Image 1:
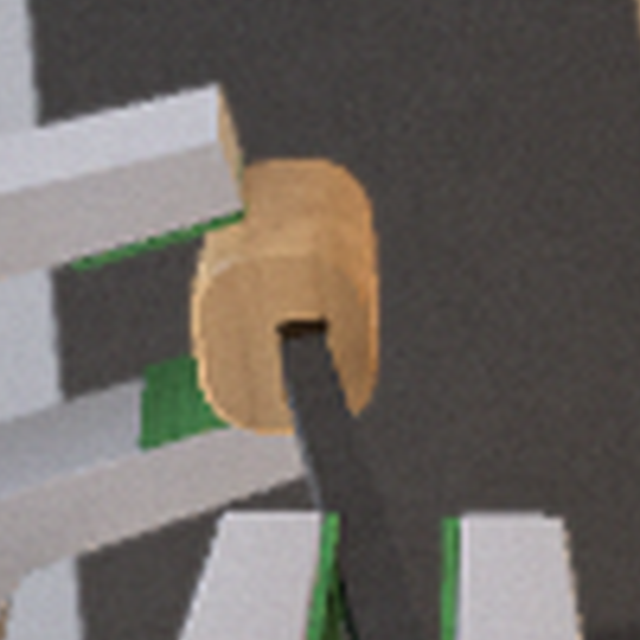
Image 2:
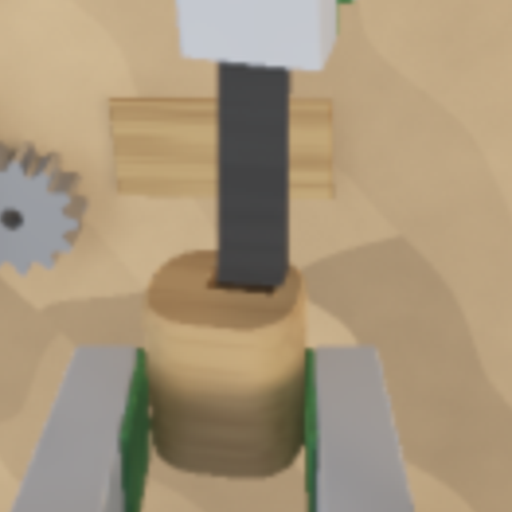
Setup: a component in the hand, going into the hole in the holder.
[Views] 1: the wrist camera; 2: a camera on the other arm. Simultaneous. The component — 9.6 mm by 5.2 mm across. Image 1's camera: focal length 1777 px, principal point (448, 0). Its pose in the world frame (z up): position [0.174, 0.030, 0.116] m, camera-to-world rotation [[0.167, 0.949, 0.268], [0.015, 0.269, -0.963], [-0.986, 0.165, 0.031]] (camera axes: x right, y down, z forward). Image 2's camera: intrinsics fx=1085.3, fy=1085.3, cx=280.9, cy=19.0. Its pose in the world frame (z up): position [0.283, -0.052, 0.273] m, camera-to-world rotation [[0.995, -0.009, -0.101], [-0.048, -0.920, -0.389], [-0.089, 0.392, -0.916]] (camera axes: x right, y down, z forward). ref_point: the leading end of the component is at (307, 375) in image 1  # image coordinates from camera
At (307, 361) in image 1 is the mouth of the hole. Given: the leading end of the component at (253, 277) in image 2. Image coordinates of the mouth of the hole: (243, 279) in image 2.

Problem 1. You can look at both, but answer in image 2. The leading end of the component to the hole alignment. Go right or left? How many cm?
left, 0.14 cm

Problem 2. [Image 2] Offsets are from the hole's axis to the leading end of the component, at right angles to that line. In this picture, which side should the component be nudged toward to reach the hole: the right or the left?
It should be nudged toward the left.

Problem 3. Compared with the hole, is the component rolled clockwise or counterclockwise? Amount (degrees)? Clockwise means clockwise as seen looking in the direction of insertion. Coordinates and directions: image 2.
counterclockwise, 2°

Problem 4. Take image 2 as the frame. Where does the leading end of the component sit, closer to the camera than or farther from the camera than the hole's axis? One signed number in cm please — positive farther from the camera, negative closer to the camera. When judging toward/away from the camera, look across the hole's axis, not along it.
-0.04

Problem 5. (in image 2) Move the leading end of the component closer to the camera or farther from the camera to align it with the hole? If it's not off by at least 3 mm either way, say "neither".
neither

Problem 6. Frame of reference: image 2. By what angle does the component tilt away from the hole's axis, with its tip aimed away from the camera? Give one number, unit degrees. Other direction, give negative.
-10

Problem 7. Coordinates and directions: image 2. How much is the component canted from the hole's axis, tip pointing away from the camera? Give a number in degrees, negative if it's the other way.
-10

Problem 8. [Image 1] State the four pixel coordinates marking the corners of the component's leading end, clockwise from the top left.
(278, 341), (324, 332), (336, 408), (290, 418)

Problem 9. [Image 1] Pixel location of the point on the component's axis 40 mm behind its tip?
(369, 584)

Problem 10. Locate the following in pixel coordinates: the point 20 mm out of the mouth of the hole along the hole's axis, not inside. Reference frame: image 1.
(300, 459)

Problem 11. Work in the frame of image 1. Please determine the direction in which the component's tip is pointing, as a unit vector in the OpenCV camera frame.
[-0.21, -0.27, 0.94]

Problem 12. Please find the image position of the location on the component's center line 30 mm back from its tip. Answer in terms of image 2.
(253, 76)

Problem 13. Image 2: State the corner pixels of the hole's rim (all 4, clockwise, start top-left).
(214, 265), (280, 271), (273, 294), (205, 287)

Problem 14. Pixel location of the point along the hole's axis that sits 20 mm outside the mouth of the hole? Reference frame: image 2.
(239, 157)

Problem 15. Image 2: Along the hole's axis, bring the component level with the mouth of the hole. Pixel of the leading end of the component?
(253, 280)

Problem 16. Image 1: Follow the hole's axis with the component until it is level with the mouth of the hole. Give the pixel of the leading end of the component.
(307, 373)

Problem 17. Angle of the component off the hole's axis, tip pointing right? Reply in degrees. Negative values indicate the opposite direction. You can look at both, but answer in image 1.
-10

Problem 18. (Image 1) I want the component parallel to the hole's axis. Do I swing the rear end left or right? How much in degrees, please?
left, 10°
